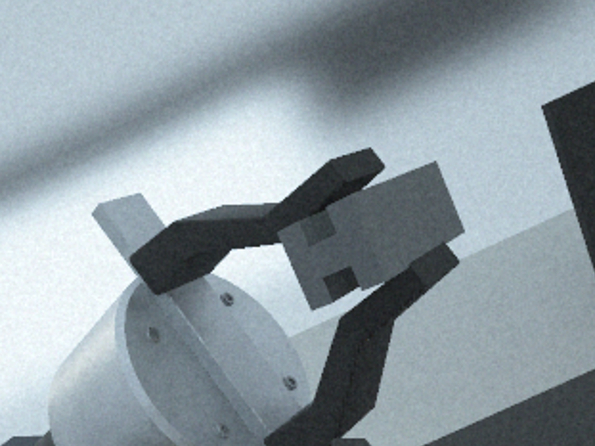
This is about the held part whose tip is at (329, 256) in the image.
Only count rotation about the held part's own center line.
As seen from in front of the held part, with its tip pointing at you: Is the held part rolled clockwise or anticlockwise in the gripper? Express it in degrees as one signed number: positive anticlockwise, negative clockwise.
-15.5

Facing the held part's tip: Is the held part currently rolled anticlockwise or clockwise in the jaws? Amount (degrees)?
15.5 degrees clockwise

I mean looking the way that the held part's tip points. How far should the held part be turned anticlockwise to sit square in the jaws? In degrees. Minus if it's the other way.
-15.5

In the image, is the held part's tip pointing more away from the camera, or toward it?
Toward

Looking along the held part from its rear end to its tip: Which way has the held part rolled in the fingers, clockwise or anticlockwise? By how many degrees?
15.5 degrees anticlockwise
